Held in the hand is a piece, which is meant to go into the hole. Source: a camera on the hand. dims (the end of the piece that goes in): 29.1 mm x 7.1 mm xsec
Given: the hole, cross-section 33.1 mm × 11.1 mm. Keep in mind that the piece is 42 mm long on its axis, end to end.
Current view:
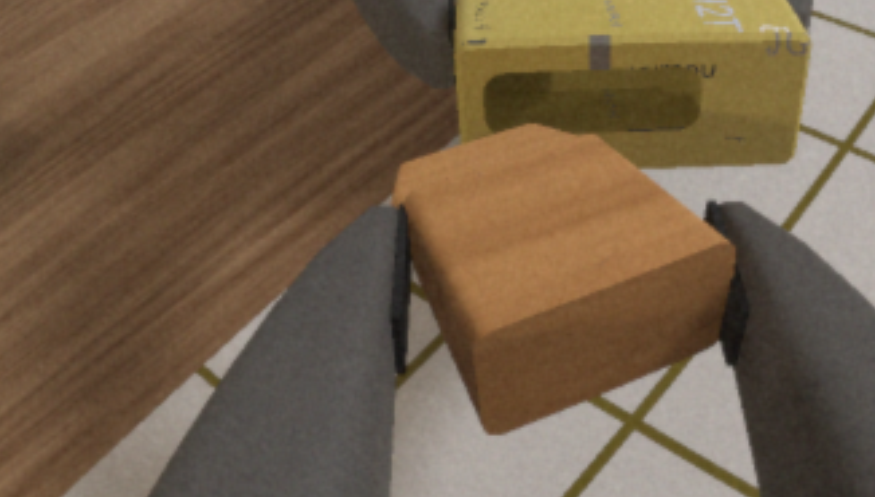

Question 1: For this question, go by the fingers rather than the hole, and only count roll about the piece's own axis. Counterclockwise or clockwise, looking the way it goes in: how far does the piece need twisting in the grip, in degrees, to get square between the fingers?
clockwise, 5.1 degrees
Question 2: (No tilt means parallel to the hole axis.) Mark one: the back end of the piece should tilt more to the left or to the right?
left
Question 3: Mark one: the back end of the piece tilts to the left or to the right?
right
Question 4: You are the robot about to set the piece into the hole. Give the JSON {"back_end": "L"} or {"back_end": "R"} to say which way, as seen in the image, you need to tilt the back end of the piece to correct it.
{"back_end": "L"}
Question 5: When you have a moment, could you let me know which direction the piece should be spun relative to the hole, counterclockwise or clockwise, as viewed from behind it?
Clockwise
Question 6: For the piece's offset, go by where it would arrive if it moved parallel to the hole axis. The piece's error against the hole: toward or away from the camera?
Away
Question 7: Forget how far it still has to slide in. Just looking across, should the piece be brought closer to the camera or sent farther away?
closer
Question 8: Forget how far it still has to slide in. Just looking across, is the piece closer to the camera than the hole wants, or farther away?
farther away
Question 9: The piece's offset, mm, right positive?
-18.9 mm
